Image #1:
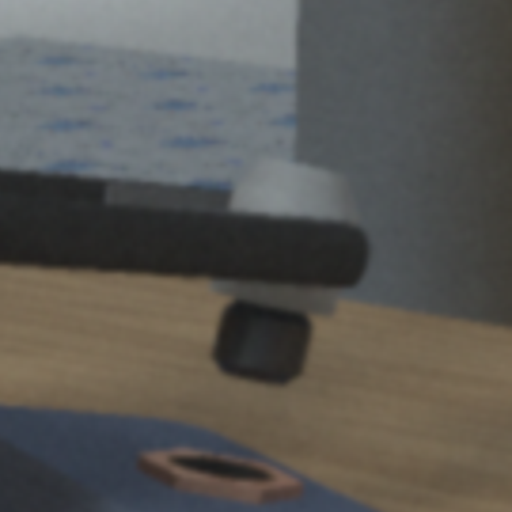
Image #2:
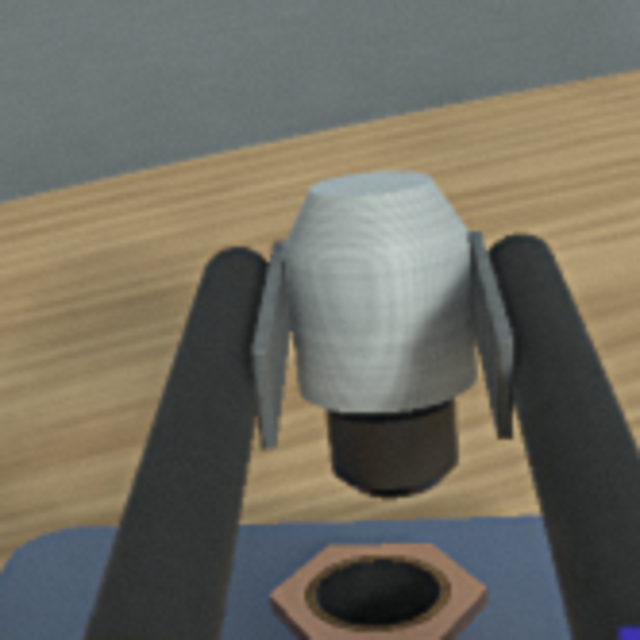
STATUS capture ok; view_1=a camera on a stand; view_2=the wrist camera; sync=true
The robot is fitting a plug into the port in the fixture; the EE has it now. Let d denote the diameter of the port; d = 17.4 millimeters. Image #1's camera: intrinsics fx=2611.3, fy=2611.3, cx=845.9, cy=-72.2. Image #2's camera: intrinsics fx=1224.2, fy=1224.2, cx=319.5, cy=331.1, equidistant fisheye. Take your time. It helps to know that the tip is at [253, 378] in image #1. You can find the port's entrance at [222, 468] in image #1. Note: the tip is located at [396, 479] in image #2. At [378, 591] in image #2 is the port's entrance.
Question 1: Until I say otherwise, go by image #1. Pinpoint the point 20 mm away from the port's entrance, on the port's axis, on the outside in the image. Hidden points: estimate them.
[246, 360]
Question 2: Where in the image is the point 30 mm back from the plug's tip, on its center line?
[292, 217]
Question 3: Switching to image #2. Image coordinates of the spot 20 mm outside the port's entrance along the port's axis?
[372, 462]
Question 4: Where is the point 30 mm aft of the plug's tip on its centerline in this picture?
[377, 258]
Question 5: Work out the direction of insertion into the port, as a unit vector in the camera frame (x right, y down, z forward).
[0.06, 0.94, 0.34]
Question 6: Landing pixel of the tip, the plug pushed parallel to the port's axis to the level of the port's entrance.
[400, 589]
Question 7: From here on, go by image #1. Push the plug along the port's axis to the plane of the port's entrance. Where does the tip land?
[232, 473]
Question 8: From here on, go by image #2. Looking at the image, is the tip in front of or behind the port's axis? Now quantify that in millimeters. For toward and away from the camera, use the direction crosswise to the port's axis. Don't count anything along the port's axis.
Behind, 0.2 mm
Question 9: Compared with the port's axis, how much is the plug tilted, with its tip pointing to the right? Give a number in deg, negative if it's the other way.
2.4
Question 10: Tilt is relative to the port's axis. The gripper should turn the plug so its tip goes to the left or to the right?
So the tip goes to the left.
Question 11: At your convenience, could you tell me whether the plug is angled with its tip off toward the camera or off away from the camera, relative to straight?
Toward
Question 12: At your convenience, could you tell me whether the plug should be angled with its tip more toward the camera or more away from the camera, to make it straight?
Away
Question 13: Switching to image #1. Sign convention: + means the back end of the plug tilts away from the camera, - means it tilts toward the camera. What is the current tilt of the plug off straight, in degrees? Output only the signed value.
+3.5
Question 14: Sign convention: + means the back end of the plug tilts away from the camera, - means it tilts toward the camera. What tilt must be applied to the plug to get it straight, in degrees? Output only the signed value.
-3.5
